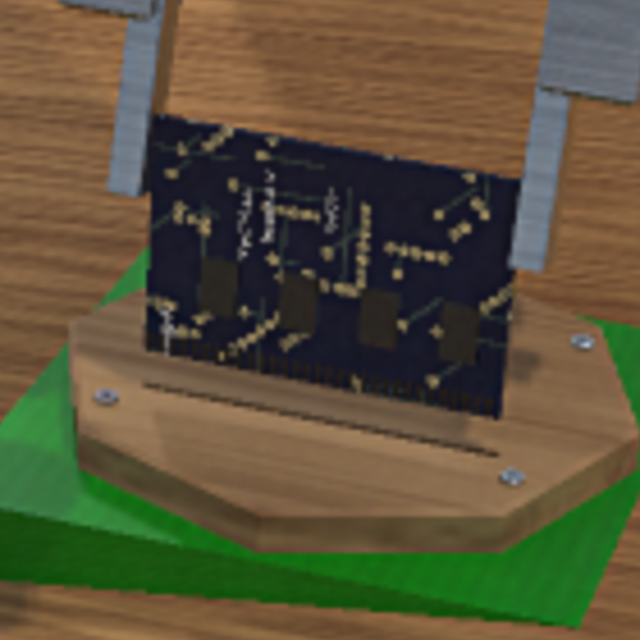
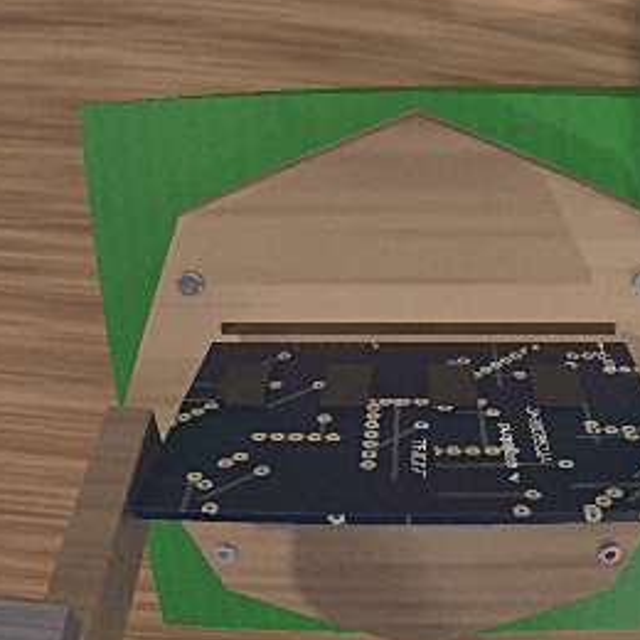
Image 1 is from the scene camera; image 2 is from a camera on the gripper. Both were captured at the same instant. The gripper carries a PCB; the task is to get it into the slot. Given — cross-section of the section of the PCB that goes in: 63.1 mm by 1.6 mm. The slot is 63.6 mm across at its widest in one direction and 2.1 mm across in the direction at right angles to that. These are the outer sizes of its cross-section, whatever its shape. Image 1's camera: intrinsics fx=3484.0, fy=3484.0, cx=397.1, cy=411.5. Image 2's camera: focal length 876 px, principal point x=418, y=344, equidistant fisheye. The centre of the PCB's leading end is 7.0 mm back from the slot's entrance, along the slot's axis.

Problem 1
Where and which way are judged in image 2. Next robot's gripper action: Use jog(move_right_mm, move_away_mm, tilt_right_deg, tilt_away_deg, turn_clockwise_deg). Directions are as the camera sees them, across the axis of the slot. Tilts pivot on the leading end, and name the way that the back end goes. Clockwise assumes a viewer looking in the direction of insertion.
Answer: jog(0.0, 0.2, 0, 0, 0)
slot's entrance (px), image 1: x=318, y=419
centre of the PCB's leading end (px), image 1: x=321, y=383
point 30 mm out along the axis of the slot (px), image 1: x=330, y=261
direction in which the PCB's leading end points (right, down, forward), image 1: [-0.07, 0.88, 0.47]
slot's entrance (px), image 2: x=418, y=328
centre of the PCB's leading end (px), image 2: x=418, y=346
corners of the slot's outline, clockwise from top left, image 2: x=223, y=322, x=613, y=322, x=611, y=334, x=224, y=334
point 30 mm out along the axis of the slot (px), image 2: x=418, y=424
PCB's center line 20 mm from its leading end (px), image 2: x=418, y=410
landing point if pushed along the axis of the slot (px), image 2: x=418, y=327
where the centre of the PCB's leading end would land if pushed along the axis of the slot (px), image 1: x=318, y=419
